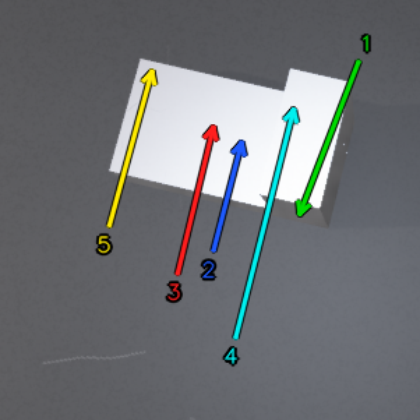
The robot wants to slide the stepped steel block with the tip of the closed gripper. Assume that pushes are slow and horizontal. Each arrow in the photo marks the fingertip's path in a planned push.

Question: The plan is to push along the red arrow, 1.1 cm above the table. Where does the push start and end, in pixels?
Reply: From (177, 273) to (213, 127)

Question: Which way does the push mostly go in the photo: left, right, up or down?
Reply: up

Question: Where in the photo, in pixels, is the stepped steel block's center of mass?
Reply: (255, 146)

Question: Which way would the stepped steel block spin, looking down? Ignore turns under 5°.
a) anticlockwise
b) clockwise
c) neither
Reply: b
